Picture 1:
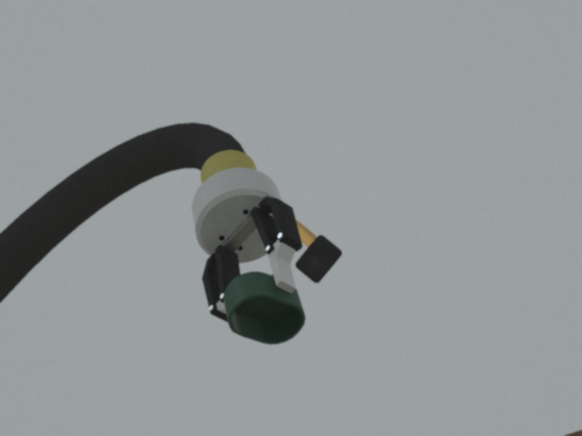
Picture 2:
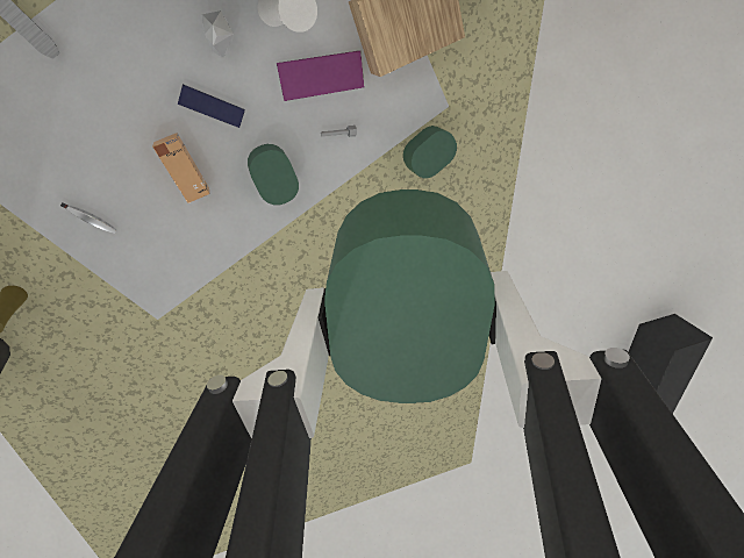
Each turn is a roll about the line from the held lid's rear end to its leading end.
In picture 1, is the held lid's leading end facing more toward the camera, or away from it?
toward
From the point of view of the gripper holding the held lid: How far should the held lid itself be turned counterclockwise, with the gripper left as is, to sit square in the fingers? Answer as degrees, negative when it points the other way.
7.2
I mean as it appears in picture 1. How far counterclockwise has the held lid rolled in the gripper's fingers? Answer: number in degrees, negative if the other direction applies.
7.2
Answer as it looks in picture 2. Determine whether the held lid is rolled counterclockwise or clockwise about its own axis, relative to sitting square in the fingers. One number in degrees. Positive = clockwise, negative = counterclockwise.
7.2
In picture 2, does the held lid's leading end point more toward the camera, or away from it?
away
